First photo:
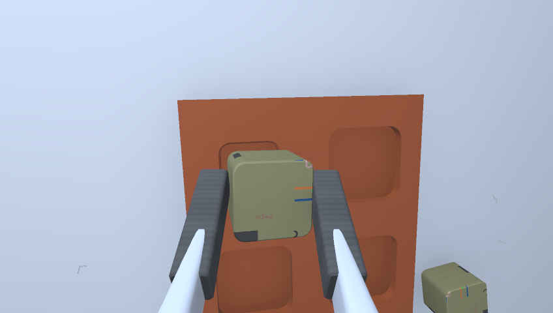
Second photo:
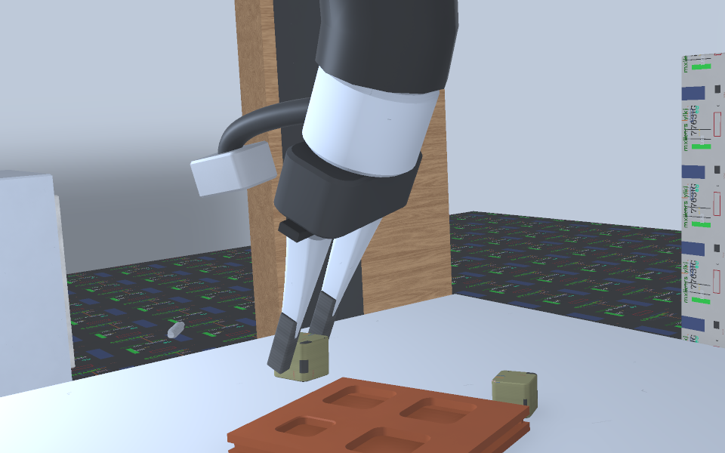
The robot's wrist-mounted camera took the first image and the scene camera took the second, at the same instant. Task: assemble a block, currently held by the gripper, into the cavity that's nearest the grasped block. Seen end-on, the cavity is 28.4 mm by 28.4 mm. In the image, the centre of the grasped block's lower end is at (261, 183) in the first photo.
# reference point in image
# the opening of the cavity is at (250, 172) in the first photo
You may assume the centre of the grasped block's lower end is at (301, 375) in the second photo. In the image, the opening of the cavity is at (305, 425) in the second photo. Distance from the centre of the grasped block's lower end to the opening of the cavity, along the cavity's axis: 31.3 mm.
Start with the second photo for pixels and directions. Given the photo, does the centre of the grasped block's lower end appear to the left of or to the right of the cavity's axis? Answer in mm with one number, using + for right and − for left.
-0.6

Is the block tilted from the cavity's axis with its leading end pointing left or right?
Left

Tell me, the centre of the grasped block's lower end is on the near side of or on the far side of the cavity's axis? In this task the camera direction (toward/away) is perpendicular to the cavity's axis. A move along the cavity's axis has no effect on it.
Far side

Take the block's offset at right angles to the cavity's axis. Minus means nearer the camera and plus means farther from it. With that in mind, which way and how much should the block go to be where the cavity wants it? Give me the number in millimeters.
-2.8 mm

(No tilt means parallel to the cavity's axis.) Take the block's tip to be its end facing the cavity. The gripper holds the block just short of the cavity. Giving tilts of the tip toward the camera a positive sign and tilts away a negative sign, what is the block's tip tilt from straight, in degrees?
+3°

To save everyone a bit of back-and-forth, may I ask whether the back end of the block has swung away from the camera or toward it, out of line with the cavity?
Away

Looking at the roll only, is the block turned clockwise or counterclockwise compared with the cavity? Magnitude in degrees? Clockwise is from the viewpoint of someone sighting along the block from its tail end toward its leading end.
Clockwise, 2°
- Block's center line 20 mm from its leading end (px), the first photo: (272, 198)
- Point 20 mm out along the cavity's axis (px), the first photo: (254, 181)
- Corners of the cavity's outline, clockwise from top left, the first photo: (219, 144), (278, 142), (279, 197), (223, 202)
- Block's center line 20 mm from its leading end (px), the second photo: (301, 343)
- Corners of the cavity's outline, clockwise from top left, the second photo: (272, 429), (301, 415), (337, 422), (310, 437)
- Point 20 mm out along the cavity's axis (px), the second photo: (303, 394)
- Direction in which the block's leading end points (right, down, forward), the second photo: [0.00, 1.00, 0.08]
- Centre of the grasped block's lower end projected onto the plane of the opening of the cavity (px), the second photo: (304, 424)
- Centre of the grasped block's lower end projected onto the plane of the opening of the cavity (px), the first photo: (254, 167)
